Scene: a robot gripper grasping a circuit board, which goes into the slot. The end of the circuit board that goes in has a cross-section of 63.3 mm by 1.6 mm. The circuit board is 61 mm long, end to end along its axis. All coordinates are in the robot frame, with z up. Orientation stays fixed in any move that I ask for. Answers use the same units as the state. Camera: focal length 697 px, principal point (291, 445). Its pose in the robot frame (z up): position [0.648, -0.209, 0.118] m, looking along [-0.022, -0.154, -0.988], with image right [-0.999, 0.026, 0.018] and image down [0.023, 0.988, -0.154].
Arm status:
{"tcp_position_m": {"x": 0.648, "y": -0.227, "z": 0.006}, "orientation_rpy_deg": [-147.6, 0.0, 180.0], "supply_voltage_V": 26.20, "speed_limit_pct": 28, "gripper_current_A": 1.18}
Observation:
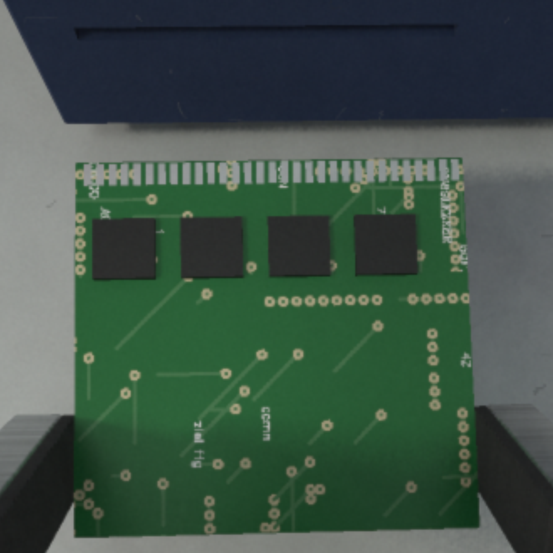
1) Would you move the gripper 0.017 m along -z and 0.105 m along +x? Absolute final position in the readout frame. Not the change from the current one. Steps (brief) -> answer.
Now at {"x": 0.648, "y": -0.227, "z": 0.006}
Move by {"x": 0.105, "y": 0.000, "z": -0.017}
x: 0.648 + 0.105 = 0.753
y: -0.227 + 0.000 = -0.227
z: 0.006 - 0.017 = -0.011
So: {"x": 0.753, "y": -0.227, "z": -0.011}
